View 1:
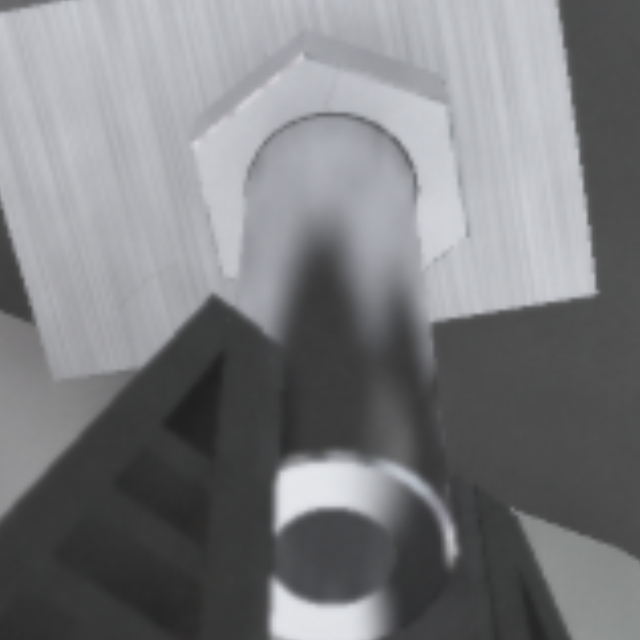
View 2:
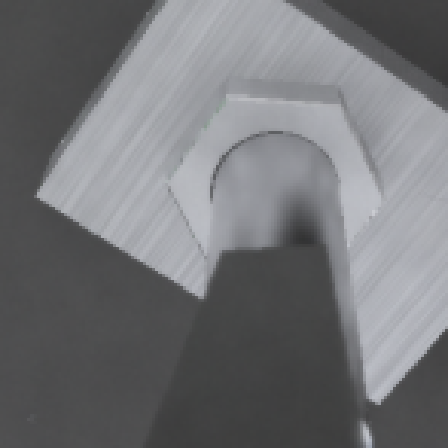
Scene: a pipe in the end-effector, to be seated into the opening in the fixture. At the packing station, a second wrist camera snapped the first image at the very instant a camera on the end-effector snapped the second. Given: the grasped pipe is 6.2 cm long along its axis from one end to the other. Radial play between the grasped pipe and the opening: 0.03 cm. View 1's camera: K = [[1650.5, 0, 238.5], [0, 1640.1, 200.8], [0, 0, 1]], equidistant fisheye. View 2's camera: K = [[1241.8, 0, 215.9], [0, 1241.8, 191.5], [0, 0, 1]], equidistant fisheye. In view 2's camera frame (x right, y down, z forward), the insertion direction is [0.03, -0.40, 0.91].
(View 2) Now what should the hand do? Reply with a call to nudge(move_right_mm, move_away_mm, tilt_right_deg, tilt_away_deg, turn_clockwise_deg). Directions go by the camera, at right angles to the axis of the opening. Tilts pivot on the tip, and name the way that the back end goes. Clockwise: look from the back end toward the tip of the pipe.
nudge(-0.2, 0.0, 0, 0, 0)
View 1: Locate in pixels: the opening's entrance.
(331, 192)
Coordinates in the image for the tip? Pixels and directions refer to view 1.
(330, 194)
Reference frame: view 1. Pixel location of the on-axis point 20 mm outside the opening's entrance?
(331, 280)
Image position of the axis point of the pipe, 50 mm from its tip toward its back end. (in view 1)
(331, 462)
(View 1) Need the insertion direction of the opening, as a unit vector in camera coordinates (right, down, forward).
[0.05, -0.41, 0.91]
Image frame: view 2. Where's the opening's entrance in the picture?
(275, 192)
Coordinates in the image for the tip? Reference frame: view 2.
(276, 192)
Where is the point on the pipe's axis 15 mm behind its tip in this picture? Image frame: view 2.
(277, 240)
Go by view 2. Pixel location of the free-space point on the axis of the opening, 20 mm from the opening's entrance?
(276, 258)
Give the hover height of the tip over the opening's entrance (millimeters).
0.2 mm
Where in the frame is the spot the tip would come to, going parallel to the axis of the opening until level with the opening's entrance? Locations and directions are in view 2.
(276, 192)
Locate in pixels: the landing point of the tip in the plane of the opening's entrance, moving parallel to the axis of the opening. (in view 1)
(330, 193)
